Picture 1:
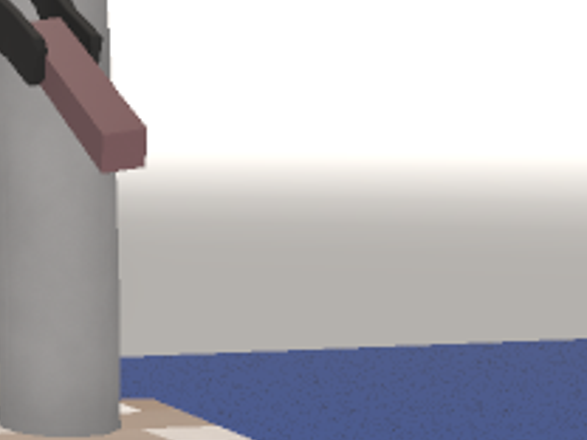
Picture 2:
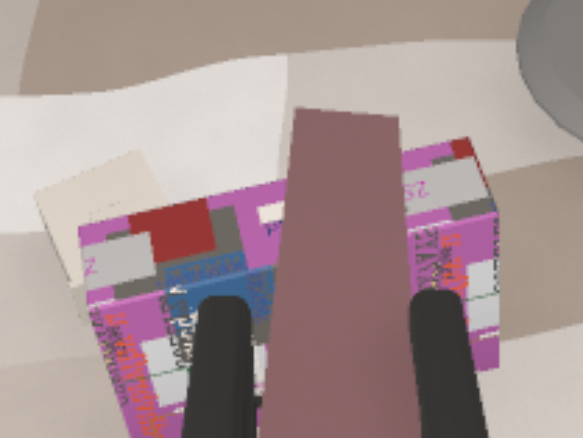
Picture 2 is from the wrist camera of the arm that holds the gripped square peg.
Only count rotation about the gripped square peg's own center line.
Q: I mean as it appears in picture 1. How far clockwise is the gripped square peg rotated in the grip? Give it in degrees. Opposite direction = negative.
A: -7
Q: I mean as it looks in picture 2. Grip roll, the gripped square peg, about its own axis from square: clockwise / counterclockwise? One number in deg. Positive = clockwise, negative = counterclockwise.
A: 7
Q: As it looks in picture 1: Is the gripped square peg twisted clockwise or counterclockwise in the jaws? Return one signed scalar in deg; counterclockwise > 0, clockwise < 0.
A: 7
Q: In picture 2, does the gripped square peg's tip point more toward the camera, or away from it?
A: Away
